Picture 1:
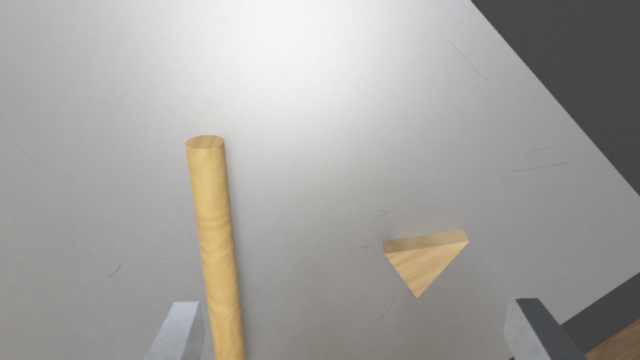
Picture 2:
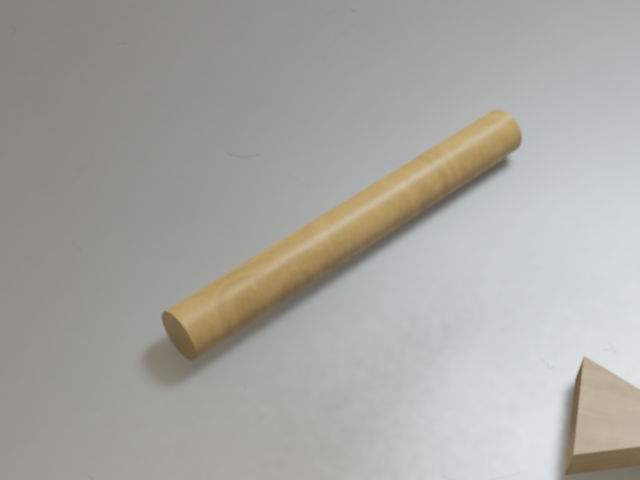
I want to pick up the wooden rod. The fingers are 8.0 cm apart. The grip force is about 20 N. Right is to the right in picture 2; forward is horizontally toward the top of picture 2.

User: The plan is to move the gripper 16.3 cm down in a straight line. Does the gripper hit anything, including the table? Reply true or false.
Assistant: true
